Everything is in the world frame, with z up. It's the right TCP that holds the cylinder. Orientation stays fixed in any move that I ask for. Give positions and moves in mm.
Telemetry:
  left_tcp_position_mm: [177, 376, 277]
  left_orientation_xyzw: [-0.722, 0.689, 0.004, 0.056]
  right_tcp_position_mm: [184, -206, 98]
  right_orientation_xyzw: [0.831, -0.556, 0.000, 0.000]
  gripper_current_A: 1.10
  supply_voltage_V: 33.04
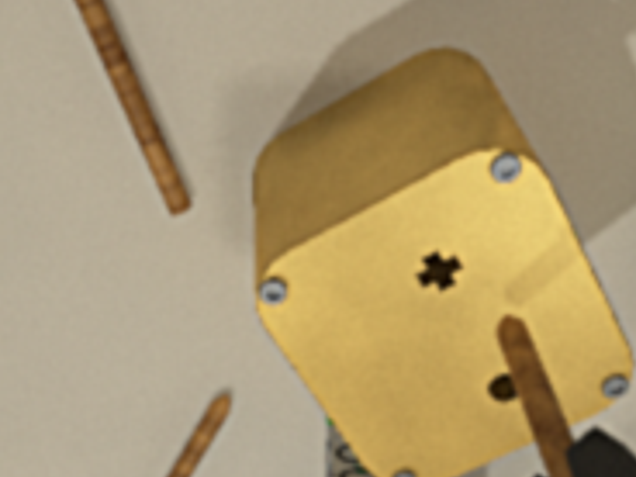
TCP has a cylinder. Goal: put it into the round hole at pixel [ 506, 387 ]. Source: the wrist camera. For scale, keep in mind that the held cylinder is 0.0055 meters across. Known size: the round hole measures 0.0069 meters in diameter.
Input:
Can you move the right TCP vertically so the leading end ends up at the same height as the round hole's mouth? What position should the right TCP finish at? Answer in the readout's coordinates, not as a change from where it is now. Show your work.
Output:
Now at [184, -206, 98]
Move by [0, 0, -5]
x: 184 + 0 = 184
y: -206 + 0 = -206
z: 98 - 5 = 93
Answer: [184, -206, 93]
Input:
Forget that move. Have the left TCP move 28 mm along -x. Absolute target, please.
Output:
[149, 376, 277]
